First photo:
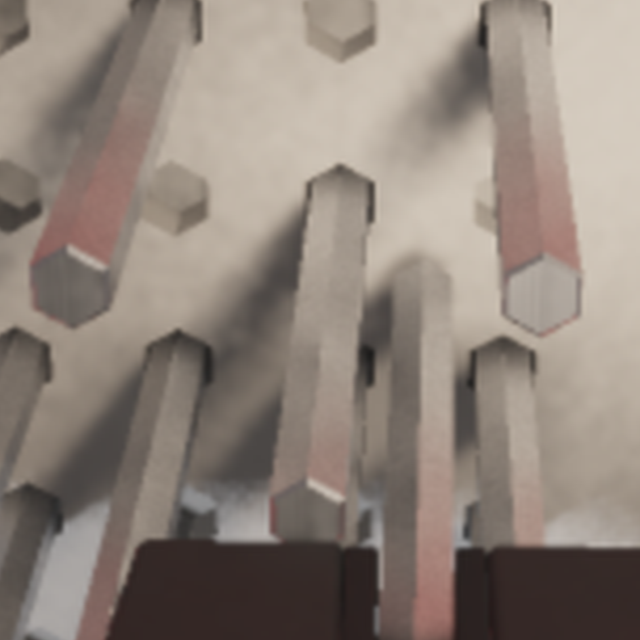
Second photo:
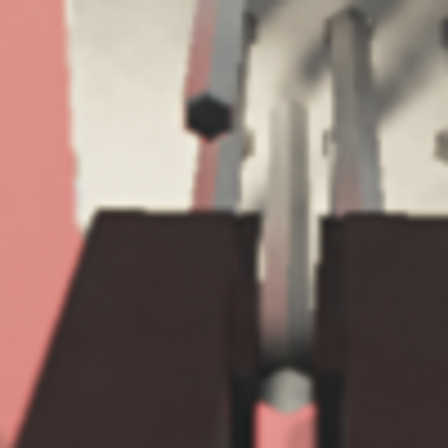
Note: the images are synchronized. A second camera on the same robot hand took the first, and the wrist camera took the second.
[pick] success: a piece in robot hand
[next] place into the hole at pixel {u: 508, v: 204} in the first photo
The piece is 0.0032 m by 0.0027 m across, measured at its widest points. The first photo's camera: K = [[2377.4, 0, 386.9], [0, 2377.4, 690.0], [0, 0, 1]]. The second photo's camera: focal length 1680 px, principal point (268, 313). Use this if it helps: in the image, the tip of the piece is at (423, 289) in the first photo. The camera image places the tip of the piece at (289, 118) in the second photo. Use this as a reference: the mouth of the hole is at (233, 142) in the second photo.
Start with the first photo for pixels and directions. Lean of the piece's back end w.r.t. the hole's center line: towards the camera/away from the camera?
Away
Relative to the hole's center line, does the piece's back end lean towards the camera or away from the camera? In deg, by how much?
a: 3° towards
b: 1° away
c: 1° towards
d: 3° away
d
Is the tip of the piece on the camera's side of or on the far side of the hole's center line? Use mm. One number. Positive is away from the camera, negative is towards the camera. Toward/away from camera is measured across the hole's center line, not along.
3.1
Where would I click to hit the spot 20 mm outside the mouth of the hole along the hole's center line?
(520, 368)
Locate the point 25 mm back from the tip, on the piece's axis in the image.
(417, 553)
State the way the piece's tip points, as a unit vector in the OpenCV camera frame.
[0.02, -0.56, 0.83]
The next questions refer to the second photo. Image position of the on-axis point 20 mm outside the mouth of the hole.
(221, 278)
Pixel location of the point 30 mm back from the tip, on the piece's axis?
(287, 319)
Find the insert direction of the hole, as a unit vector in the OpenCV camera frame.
[0.02, -0.52, 0.86]
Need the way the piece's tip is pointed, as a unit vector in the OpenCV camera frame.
[0.01, -0.47, 0.88]
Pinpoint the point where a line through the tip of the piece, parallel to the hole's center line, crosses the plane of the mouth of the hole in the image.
(289, 101)
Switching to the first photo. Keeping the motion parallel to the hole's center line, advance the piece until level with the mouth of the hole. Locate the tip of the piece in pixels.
(423, 267)
